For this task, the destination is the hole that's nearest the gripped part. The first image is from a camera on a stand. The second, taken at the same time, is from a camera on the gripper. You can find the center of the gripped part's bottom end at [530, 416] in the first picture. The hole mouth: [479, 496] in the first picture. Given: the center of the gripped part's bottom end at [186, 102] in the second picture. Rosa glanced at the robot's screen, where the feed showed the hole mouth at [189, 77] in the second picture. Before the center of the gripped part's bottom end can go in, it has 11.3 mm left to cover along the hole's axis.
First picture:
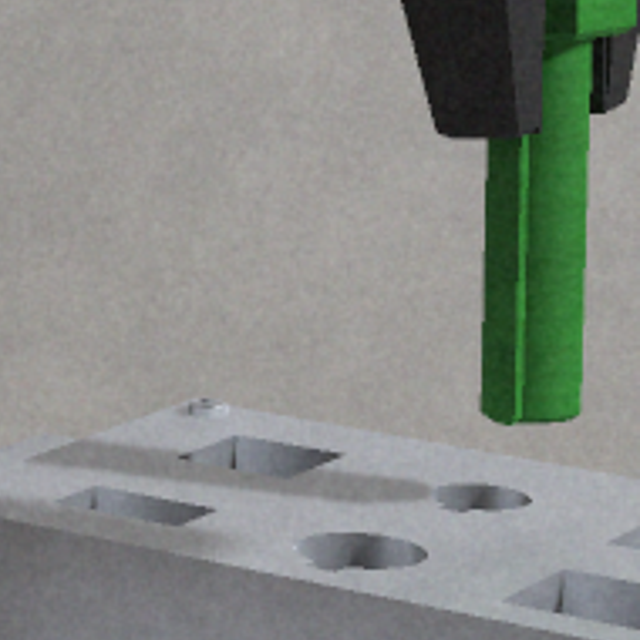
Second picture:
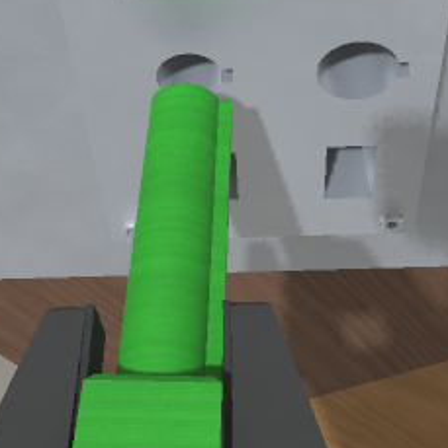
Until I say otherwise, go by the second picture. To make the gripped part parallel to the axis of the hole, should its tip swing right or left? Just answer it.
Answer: Left

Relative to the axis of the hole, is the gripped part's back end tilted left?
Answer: Yes

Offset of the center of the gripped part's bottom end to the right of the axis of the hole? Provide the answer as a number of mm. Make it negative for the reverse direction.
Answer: -0.4

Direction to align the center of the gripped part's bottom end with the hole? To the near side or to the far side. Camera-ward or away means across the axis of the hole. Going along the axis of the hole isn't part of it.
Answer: Far side

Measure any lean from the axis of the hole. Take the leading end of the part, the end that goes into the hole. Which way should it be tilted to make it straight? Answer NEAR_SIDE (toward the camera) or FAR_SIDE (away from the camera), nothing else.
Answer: FAR_SIDE

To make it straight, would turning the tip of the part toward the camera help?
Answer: No
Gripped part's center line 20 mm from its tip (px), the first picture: [534, 254]
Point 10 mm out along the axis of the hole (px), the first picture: [486, 419]
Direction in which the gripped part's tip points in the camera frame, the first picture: [0.03, 0.98, 0.20]
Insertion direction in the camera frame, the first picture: [-0.01, 0.96, 0.28]
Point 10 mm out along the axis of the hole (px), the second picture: [187, 118]
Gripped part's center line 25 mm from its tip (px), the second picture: [174, 239]
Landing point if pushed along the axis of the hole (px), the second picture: [188, 55]
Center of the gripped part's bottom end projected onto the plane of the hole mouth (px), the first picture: [522, 505]

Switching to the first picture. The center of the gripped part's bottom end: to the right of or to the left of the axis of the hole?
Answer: Right

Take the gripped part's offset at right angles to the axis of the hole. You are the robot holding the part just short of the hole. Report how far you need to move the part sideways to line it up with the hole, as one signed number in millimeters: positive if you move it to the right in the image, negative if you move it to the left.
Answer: -5.2 mm
